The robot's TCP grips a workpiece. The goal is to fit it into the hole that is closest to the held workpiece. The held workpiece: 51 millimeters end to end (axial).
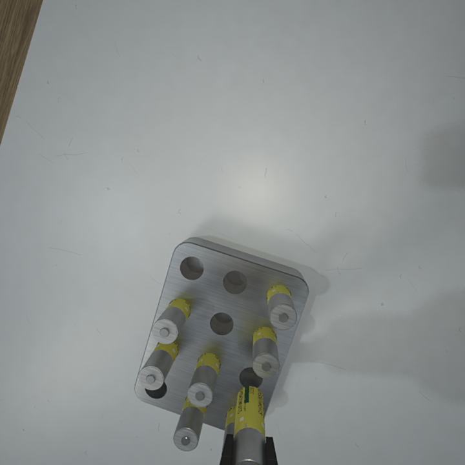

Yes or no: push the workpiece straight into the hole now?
No. Shift the workpiece 5.9 mm away from the viewer. Then slide it straight in.
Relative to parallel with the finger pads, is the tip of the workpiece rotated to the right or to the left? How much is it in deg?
0.0°
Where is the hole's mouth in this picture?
(250, 378)
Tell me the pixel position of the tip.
(250, 398)
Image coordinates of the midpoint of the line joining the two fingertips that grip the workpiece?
(249, 445)
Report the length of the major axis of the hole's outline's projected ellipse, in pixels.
24 px
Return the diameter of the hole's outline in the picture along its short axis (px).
22 px
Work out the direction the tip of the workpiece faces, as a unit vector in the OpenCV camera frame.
[0.08, -0.08, 0.99]
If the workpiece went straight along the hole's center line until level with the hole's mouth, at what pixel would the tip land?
(251, 369)
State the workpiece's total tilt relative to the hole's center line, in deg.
1.9°
